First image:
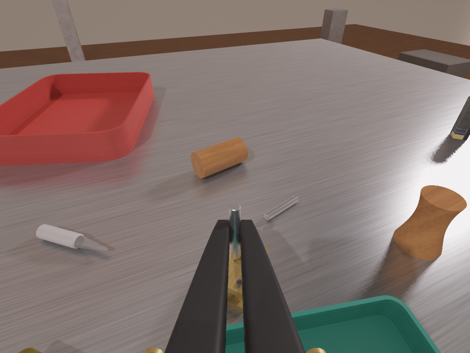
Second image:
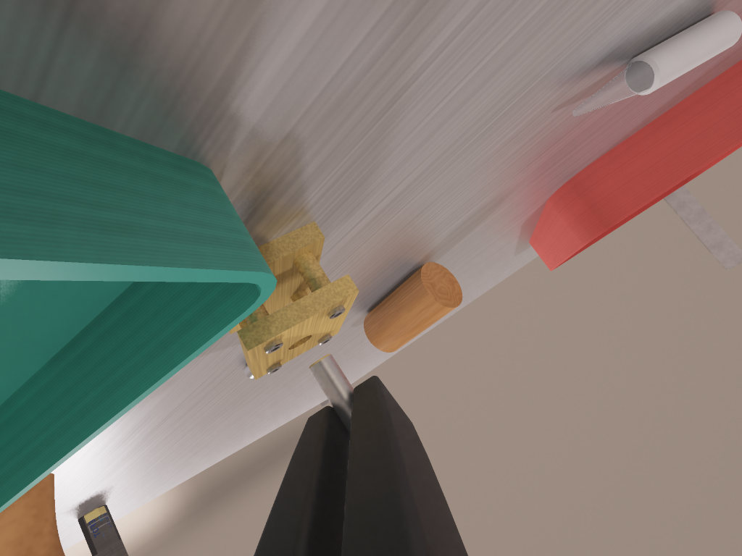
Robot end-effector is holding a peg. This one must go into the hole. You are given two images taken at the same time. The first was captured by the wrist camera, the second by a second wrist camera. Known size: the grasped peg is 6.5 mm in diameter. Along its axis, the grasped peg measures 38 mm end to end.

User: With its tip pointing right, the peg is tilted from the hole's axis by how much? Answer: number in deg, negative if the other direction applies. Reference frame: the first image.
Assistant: +0.4
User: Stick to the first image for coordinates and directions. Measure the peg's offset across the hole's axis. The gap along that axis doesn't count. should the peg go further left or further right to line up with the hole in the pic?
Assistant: further right
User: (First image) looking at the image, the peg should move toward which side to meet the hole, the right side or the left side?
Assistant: the right side
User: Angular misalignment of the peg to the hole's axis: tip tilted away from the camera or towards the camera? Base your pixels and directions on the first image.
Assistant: towards
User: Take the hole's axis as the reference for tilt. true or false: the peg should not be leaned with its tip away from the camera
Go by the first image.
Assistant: false
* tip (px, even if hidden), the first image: [235, 256]
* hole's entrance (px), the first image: [239, 259]
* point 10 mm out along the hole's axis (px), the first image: [239, 249]
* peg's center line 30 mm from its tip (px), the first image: [234, 218]
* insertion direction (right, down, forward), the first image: [0.00, 0.81, 0.59]
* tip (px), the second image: [319, 359]
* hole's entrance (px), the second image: [300, 342]
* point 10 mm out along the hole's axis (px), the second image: [320, 376]
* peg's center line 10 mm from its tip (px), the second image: [341, 394]
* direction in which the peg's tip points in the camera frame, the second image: [-0.55, -0.82, 0.12]
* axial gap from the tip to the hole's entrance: 6.7 mm
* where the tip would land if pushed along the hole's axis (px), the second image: [305, 337]
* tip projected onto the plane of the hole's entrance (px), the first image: [235, 262]
